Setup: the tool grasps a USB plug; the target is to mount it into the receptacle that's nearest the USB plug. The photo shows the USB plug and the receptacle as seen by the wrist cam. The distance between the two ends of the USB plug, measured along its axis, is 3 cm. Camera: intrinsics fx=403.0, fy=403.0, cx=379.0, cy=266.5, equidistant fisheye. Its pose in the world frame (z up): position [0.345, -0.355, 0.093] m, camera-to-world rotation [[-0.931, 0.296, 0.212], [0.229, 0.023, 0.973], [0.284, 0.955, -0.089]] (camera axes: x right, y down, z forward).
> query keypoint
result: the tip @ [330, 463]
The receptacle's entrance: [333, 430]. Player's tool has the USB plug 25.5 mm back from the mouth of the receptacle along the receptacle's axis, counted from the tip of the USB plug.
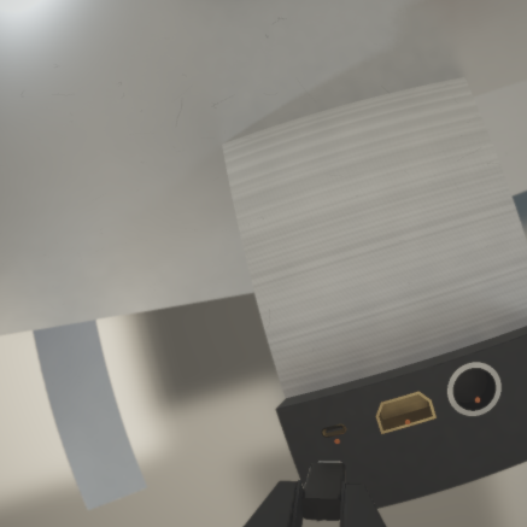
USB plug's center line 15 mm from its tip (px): [326, 484]
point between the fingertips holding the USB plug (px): [323, 489]
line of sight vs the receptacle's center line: 19°
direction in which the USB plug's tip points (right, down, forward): [-0.04, 0.05, 1.00]
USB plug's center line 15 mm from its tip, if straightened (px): [324, 482]
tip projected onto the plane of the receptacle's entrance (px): [337, 439]
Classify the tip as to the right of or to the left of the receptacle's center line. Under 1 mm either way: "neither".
right
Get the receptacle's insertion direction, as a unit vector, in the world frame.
[0.24, 0.97, 0.00]
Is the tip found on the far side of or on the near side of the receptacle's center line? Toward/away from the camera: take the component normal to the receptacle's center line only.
far side
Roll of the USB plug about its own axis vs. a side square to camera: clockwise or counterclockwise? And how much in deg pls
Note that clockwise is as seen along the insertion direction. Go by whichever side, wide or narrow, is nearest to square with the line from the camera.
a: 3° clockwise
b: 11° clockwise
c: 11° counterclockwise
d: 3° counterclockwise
c
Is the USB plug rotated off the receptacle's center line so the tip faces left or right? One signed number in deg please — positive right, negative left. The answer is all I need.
-3
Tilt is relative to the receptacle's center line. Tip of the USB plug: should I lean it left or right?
Right.
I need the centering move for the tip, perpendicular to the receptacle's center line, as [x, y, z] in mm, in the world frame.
[0.4, -0.1, -3.8]
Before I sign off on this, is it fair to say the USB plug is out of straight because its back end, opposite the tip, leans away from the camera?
Yes
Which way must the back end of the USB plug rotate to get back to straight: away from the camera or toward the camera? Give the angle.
Toward the camera, 2°
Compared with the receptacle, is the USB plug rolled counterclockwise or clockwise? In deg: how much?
clockwise, 16°
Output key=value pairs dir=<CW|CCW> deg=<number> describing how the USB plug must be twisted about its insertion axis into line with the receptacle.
dir=CCW deg=16
